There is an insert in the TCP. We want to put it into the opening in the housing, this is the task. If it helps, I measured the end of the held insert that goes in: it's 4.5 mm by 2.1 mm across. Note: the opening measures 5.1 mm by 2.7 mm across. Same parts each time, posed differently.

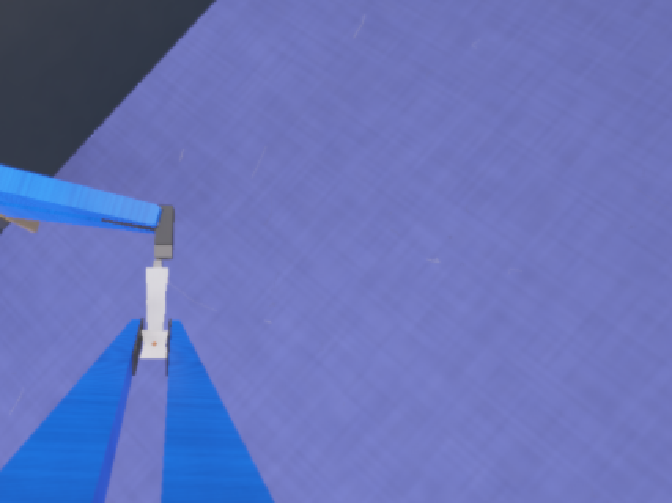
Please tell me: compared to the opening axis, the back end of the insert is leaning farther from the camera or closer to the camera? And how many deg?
3° closer
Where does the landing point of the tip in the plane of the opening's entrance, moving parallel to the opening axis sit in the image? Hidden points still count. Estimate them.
(157, 260)
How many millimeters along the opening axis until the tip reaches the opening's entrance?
0.2 mm

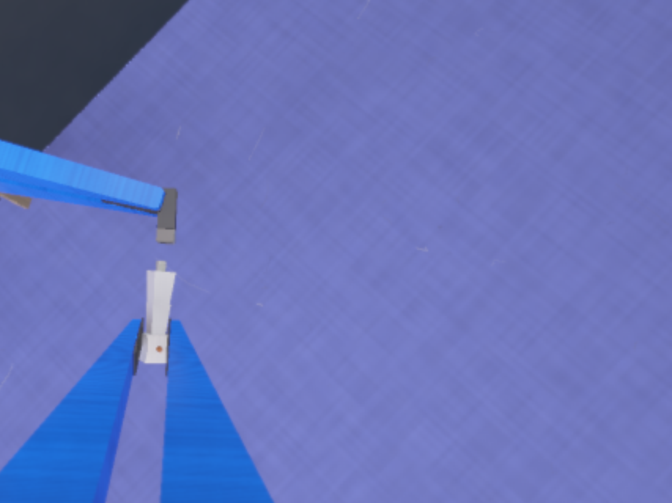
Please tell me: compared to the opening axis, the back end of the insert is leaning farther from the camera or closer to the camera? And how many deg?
6° farther
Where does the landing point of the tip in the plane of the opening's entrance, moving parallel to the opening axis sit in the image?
(162, 243)
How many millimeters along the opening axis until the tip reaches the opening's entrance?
7.9 mm
